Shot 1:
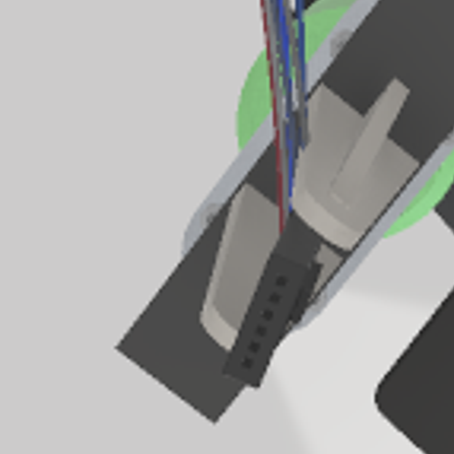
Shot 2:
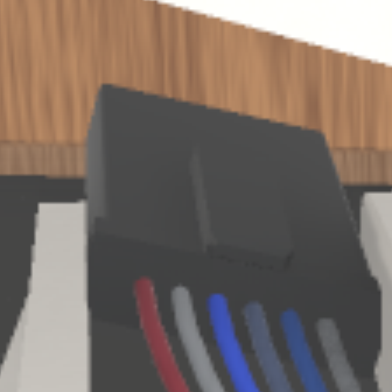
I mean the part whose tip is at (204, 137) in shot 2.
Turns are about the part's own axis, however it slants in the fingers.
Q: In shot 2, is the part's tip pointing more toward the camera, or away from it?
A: away

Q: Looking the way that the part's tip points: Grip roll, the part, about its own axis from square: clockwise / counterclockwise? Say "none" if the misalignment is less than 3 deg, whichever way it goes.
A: clockwise
